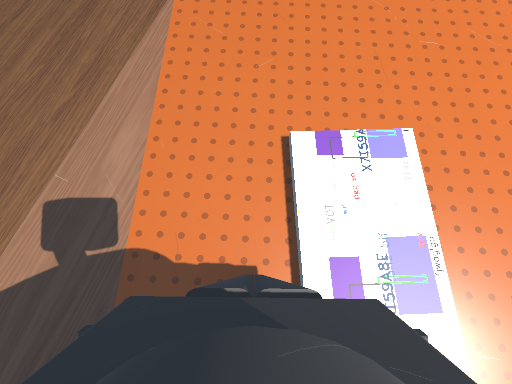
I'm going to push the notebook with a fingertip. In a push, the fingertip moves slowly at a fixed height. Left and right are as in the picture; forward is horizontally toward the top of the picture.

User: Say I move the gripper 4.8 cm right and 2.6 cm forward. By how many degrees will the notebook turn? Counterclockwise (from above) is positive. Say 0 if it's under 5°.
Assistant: 0

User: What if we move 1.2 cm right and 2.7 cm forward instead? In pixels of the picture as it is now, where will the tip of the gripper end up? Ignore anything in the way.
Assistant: [273, 241]

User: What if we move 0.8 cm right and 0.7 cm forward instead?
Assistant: [267, 275]
